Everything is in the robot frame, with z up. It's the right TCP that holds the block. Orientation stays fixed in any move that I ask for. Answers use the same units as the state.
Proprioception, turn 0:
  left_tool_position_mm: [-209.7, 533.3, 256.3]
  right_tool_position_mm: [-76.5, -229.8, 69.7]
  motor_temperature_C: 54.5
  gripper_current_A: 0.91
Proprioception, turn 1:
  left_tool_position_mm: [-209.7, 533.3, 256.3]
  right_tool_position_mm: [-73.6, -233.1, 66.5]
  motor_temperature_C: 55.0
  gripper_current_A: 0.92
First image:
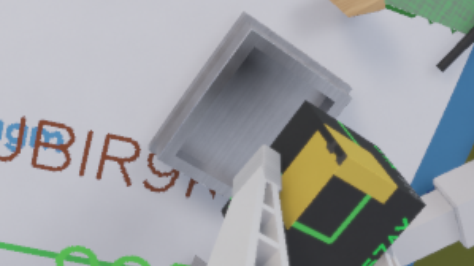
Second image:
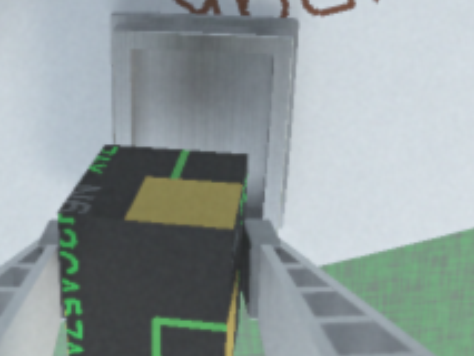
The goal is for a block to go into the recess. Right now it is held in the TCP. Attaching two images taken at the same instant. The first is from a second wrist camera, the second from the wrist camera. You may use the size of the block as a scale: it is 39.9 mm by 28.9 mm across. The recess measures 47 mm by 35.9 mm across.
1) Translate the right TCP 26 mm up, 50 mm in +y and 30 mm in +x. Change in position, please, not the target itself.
[30.0, 50.0, 26.0]
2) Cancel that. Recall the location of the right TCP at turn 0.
[-76.5, -229.8, 69.7]
